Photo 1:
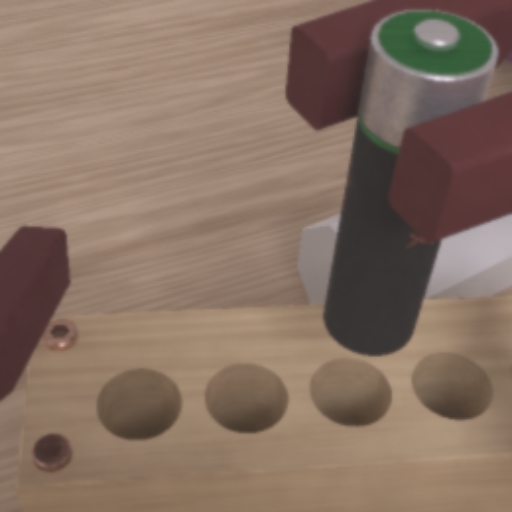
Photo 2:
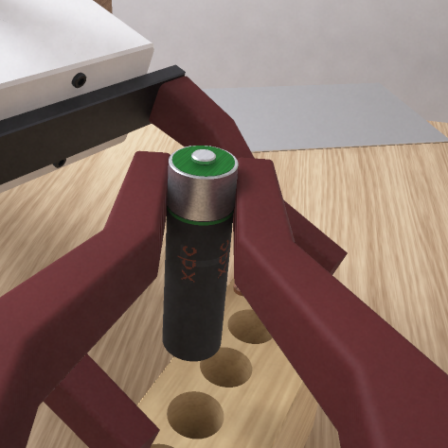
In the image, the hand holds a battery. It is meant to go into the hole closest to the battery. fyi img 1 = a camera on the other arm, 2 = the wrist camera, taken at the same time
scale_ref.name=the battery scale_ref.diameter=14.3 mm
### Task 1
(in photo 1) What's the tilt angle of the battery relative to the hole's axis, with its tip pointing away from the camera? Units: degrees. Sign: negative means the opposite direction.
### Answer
0

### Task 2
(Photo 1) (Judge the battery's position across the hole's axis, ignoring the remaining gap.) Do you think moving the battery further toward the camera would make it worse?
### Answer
Yes

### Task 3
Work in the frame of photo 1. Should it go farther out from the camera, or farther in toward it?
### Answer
Farther out from the camera, 3.1 mm.

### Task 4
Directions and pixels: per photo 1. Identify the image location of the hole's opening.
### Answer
(350, 391)

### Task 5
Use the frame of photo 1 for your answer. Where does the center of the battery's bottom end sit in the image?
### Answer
(368, 320)

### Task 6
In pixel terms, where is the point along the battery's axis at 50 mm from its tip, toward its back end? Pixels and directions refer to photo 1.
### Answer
(435, 40)

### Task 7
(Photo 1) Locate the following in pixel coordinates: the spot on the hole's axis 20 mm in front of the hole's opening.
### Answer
(367, 320)

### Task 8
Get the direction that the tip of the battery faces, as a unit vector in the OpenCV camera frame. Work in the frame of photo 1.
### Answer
[-0.05, 0.69, 0.72]

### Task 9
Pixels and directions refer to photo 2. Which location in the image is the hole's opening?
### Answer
(195, 414)

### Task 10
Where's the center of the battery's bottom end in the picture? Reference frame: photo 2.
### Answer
(191, 340)

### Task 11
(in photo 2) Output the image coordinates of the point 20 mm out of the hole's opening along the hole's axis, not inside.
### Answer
(199, 358)

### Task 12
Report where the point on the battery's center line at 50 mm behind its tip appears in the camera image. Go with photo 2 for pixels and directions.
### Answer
(203, 159)

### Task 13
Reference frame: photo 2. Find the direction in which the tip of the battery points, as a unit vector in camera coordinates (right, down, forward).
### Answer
[-0.03, 0.88, 0.48]

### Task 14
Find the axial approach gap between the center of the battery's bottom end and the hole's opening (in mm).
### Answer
23.5 mm

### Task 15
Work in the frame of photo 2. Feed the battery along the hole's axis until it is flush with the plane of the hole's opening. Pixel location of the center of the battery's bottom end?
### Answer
(187, 406)

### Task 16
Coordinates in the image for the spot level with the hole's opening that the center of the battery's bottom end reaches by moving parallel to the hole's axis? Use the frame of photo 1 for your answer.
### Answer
(348, 405)
